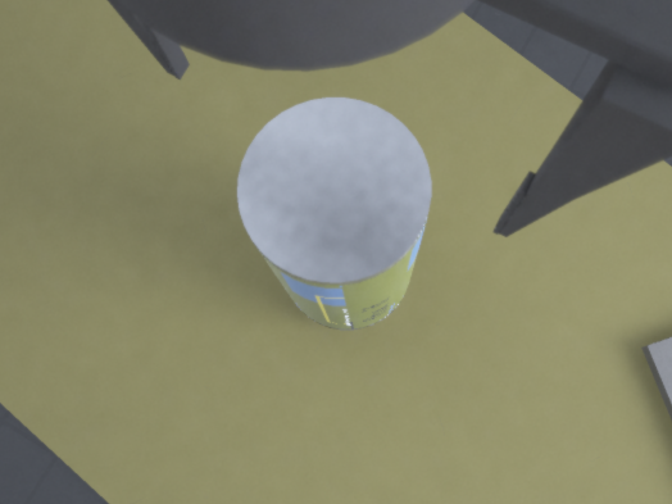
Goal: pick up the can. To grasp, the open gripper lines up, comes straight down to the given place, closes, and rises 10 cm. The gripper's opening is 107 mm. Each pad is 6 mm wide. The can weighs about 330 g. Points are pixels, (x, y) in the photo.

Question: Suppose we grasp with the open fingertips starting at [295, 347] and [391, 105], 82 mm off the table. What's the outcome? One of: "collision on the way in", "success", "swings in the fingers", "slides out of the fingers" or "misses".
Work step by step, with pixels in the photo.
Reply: Way in: clear.
The fingers overlap it by 40 mm from their tips.
Width at the pads: 65 mm
Once gripped, the pads press on it head-on.
Weight: about 330 g
Center of mass: [342, 236], 2 mm horizontally from the middle of where it's gripped
The pads can hold that.
Answer: success
